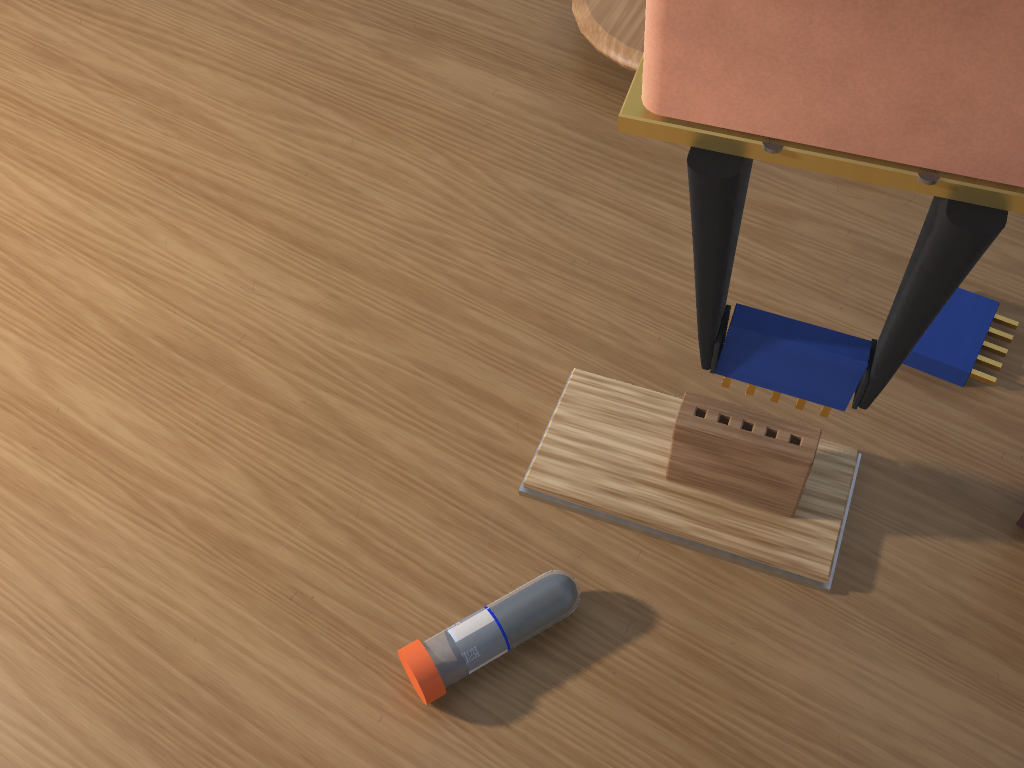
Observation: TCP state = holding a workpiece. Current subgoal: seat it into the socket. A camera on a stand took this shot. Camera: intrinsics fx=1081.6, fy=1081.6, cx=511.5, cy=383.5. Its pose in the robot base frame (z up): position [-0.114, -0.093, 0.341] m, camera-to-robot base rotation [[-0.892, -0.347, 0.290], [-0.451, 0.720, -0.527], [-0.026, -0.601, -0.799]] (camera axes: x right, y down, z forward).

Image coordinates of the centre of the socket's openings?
(747,425)
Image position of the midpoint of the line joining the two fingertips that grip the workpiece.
(786,371)
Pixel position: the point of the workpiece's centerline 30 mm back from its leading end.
(797,341)
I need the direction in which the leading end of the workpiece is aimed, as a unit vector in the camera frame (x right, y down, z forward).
[-0.03, 0.58, 0.81]
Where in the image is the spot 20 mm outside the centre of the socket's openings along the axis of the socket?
(757,389)
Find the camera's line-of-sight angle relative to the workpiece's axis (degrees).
38°
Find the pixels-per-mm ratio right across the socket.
3.1
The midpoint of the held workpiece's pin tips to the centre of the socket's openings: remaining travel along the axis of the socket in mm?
15.3 mm
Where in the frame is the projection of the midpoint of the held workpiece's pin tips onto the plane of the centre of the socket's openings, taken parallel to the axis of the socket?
(766,426)
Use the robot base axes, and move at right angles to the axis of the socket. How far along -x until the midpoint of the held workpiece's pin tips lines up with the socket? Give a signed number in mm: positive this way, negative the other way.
-5.7
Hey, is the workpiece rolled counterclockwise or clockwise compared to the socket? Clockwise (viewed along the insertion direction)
Counterclockwise
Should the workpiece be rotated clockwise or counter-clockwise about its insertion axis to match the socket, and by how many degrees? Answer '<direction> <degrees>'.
clockwise 2
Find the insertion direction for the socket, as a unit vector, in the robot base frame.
[0.00, 0.00, -1.00]
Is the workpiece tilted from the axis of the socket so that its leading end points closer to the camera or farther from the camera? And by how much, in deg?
0°
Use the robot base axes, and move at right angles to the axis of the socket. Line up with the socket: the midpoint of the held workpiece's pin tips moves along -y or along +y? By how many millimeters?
+y, 2.5 mm
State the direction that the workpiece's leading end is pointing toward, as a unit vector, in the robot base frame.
[0.06, 0.00, -1.00]
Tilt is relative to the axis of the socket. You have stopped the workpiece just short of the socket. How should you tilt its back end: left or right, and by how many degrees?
Left, 4°
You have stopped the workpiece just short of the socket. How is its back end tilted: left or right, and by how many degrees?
Right, 4°
